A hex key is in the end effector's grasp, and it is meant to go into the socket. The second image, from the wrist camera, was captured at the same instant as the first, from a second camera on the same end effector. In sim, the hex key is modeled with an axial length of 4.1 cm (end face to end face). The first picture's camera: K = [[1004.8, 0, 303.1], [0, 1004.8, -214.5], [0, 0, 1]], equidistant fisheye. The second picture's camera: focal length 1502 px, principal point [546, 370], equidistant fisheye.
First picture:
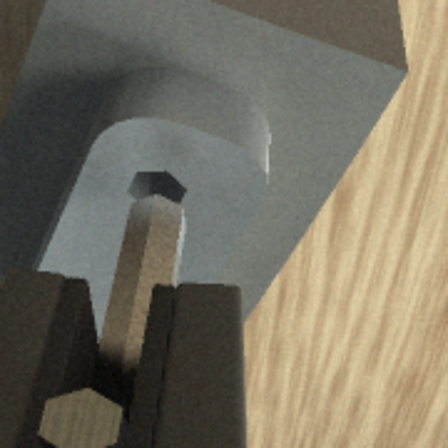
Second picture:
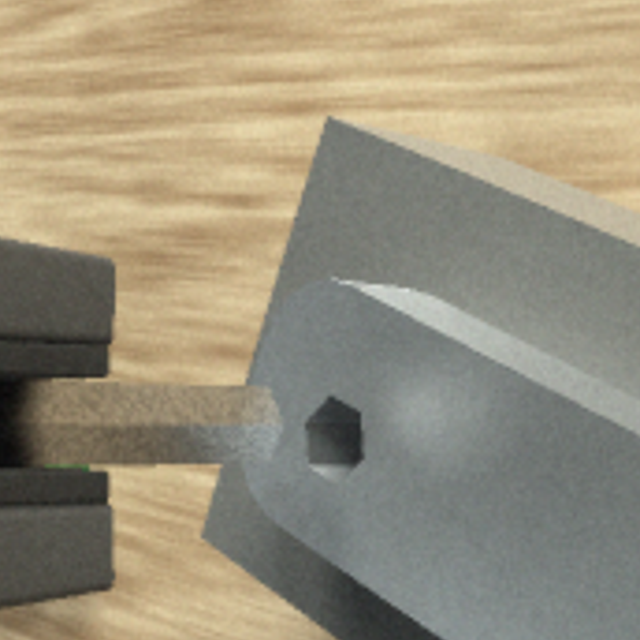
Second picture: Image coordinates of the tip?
[259, 424]
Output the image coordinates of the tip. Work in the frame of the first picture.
[159, 213]
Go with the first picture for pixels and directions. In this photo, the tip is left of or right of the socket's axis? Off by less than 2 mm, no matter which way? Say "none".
none
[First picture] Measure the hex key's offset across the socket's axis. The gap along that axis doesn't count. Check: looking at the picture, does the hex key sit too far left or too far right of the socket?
Too far right
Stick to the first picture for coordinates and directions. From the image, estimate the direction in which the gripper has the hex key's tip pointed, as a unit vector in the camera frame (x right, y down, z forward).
[0.01, -0.32, 0.95]
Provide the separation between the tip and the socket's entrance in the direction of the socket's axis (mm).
6 mm
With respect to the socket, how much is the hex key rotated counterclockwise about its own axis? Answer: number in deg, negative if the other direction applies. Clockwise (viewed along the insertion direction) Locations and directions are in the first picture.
23
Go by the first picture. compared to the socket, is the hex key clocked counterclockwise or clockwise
counterclockwise
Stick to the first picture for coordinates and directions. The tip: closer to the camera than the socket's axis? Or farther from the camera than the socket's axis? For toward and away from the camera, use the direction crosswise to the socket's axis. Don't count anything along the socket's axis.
closer
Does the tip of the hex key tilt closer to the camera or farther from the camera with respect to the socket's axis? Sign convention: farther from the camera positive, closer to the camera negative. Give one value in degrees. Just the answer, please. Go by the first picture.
2
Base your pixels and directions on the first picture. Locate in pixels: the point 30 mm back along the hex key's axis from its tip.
[116, 435]
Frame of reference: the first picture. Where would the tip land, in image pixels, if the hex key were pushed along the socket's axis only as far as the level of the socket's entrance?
[165, 177]
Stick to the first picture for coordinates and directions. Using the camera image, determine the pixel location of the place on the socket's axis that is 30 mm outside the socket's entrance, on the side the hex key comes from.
[121, 403]
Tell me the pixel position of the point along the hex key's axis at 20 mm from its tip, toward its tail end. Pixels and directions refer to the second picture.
[36, 423]
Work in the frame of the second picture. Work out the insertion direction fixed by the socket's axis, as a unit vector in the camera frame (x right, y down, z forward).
[0.60, 0.04, 0.80]
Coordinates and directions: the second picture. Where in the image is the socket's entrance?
[334, 440]
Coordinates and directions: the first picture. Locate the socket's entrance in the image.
[156, 190]
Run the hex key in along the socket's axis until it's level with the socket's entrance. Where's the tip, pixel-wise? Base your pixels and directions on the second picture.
[314, 426]
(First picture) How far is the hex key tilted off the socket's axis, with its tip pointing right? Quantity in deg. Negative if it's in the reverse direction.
1
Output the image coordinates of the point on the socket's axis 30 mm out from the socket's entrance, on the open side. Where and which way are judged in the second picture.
[10, 435]
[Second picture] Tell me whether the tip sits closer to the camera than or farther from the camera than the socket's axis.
farther
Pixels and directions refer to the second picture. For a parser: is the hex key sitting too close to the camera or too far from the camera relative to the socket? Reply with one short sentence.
It is too far from the camera.
